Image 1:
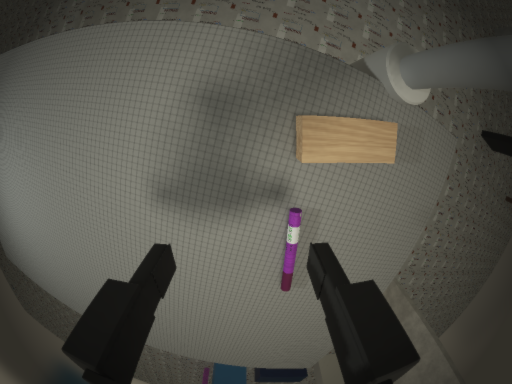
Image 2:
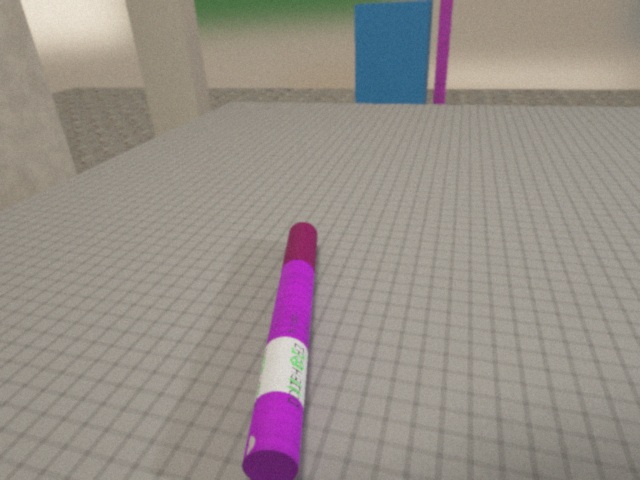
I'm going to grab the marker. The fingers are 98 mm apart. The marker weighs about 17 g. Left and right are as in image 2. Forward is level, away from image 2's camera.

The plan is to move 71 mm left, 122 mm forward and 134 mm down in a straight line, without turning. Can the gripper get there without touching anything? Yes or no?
No
